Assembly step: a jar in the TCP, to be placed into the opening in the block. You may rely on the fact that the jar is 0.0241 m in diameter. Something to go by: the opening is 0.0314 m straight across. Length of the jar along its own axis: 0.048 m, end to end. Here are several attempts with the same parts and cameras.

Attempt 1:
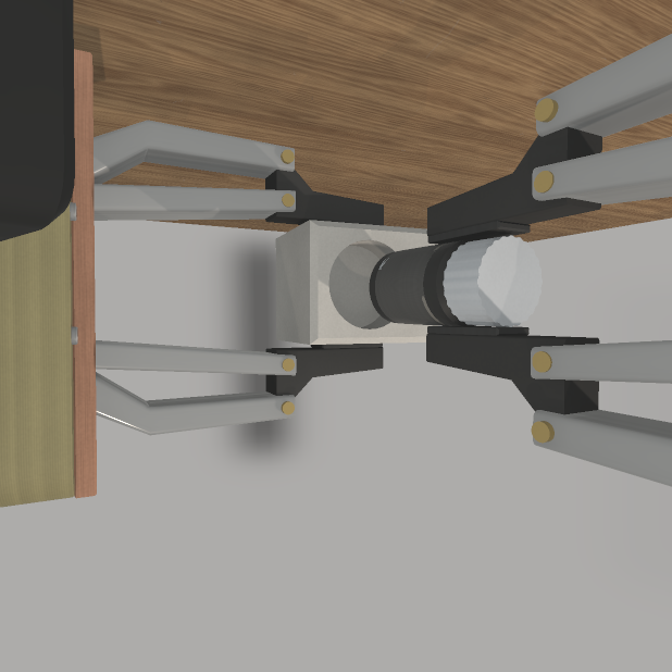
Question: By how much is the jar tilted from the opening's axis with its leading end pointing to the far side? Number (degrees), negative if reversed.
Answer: -5.6
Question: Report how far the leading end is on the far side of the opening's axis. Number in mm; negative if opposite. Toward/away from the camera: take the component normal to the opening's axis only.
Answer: 5.3
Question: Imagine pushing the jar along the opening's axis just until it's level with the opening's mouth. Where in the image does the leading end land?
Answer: [384, 289]
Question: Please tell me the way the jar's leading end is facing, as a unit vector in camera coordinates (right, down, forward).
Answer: [-0.45, -0.05, 0.89]

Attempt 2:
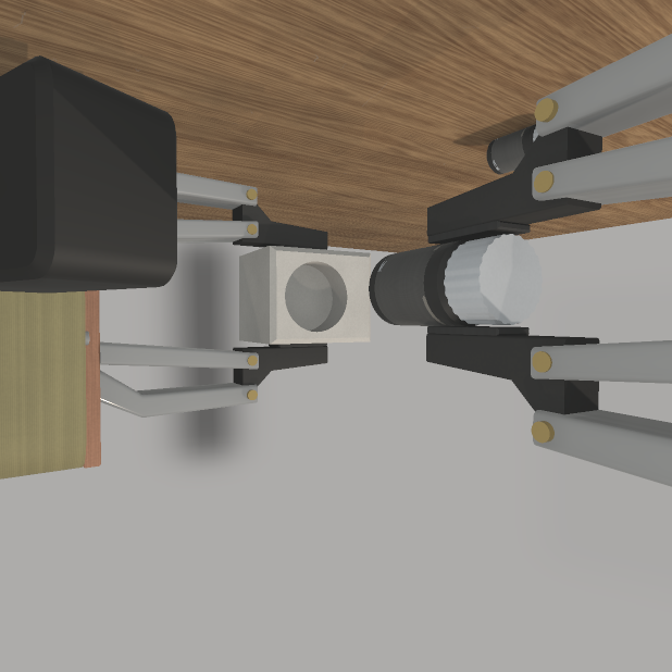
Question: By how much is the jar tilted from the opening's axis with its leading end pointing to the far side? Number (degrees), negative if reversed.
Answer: 0.0
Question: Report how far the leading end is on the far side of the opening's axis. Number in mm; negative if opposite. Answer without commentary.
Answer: 0.0
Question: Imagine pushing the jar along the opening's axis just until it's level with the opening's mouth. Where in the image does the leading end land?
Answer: [317, 296]
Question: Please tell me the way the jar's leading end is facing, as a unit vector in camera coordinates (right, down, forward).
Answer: [-0.46, -0.02, 0.89]

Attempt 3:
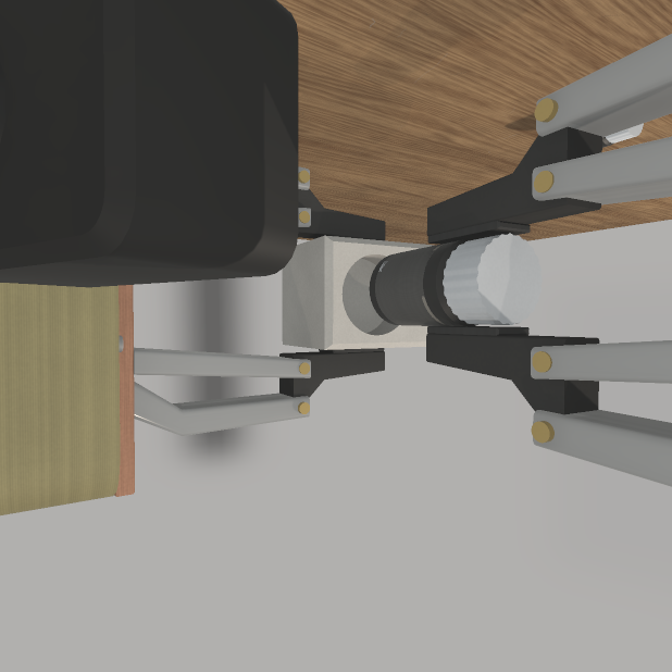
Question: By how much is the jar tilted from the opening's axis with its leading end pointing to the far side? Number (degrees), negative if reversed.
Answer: 0.0
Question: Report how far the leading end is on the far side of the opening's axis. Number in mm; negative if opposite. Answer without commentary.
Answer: -6.8
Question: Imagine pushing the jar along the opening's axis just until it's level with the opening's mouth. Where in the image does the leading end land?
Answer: [362, 292]
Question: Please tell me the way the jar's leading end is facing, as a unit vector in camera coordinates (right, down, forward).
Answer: [-0.45, -0.02, 0.90]

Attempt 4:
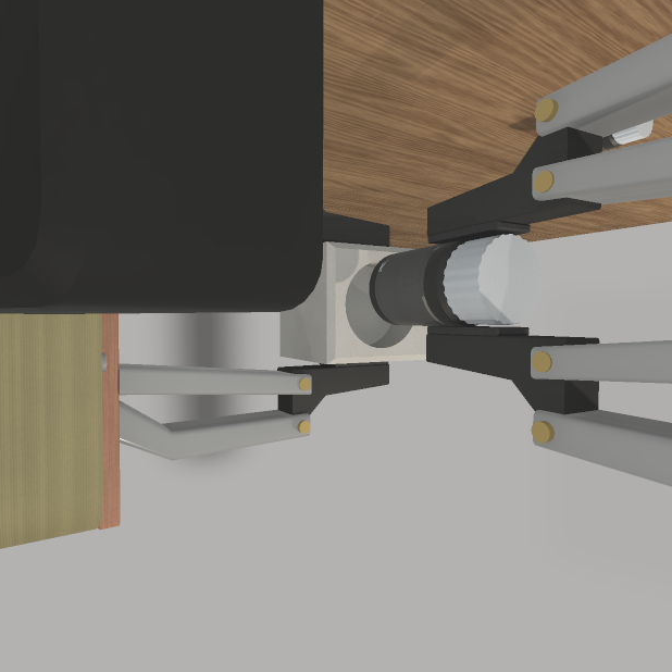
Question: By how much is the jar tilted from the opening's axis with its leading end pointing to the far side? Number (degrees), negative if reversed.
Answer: 0.5
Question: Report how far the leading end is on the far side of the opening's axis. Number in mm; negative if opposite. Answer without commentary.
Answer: -1.7
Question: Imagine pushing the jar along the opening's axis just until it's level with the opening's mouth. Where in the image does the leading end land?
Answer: [377, 291]
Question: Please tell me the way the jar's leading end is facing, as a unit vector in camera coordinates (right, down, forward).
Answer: [-0.45, -0.02, 0.89]
